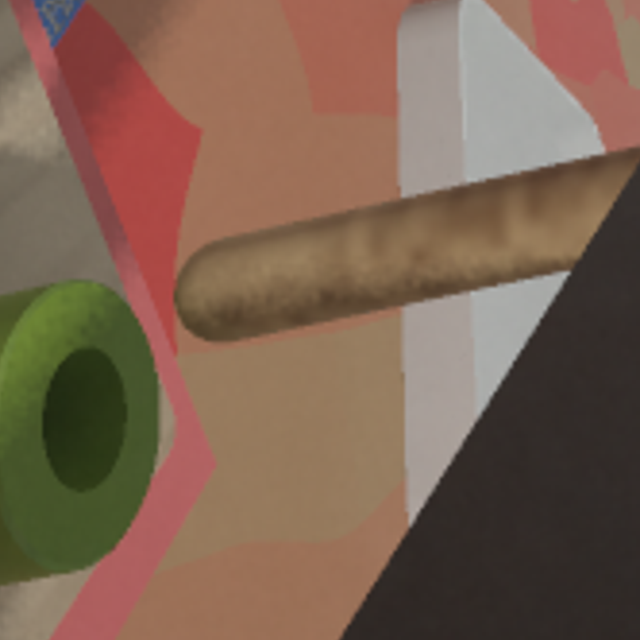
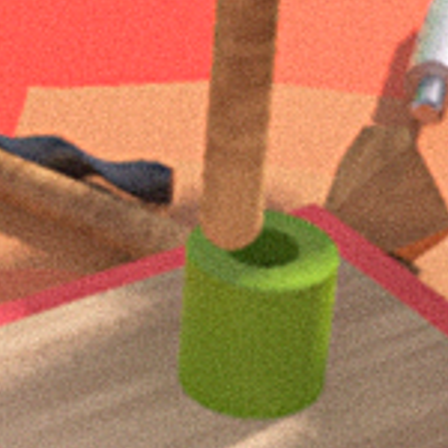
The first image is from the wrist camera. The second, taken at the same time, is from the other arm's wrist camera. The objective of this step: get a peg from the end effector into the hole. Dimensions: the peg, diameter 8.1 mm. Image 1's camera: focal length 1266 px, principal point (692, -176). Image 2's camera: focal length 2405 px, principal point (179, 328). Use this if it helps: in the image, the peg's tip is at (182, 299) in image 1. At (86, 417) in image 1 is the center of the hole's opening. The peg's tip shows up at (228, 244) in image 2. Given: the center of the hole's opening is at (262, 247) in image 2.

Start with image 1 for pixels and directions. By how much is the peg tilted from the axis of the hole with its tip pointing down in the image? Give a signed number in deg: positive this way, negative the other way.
0.0

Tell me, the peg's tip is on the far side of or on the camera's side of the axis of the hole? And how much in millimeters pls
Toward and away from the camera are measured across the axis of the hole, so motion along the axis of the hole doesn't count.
Far side, 5.6 mm

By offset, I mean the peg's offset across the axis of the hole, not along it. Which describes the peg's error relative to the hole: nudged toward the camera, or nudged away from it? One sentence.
It's nudged away from the camera.

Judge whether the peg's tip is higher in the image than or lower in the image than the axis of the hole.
Higher

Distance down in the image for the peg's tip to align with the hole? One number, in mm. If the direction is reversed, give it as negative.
7.1

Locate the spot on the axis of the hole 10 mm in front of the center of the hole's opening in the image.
(208, 392)

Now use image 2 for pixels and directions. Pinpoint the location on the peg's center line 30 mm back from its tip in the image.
(245, 34)

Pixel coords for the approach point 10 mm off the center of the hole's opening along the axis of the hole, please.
(268, 182)

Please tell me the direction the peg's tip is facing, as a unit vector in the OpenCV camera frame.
[-0.06, 0.83, 0.56]

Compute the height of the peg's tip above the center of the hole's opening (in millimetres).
5.1 mm

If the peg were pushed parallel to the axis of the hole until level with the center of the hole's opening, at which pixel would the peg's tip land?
(226, 277)

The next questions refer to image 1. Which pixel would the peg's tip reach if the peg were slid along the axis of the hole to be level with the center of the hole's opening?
(125, 311)
